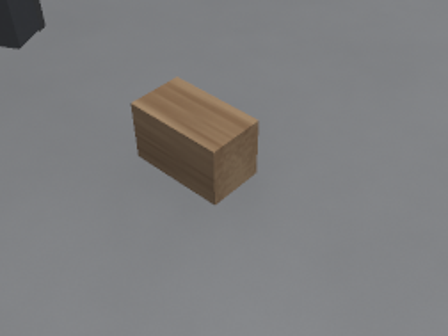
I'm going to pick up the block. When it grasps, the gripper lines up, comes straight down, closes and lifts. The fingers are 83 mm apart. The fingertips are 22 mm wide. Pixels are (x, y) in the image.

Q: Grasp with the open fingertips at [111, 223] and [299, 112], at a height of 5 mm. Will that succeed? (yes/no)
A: yes
